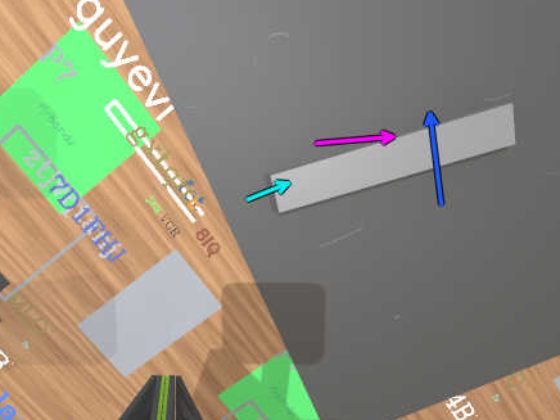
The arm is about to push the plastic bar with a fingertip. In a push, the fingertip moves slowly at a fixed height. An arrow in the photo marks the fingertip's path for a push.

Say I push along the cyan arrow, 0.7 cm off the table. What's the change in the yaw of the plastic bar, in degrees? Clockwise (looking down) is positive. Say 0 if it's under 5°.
0
